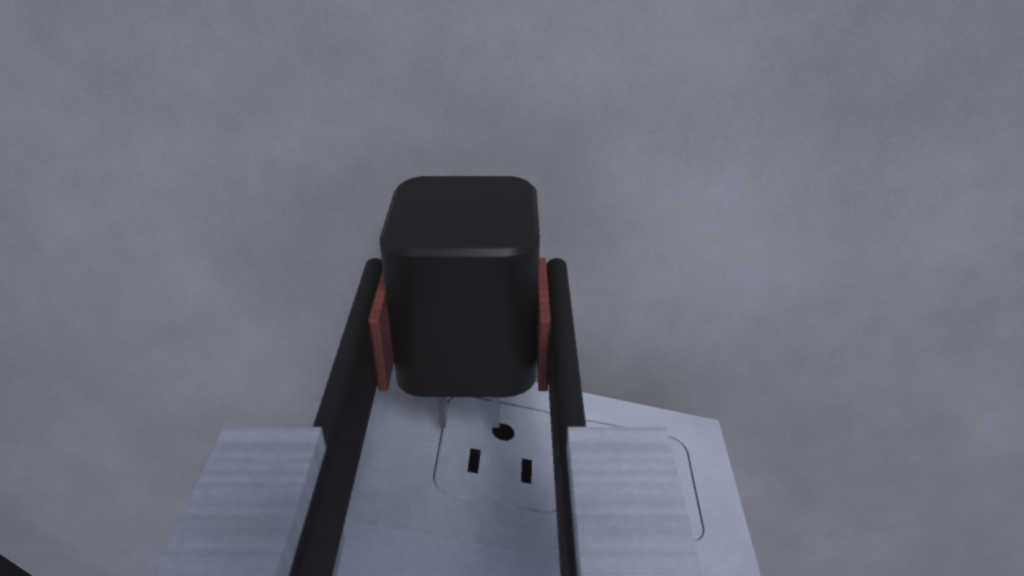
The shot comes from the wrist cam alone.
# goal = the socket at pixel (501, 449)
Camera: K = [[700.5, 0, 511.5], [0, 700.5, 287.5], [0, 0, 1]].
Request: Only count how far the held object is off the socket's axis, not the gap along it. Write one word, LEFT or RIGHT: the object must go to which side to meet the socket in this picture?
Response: RIGHT
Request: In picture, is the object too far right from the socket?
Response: No
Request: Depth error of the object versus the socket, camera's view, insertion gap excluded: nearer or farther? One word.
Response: farther
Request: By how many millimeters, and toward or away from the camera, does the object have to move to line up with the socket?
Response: 7.0 mm toward the camera.
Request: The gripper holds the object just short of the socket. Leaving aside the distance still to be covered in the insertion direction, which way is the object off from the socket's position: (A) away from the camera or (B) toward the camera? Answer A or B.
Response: A
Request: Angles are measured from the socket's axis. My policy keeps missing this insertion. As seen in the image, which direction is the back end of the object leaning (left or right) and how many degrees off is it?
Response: Left, 12.7 degrees
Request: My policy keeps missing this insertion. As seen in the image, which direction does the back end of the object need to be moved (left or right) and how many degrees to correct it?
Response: Right, 12.7 degrees
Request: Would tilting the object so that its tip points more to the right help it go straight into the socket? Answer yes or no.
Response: no
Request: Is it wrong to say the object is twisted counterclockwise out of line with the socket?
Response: No
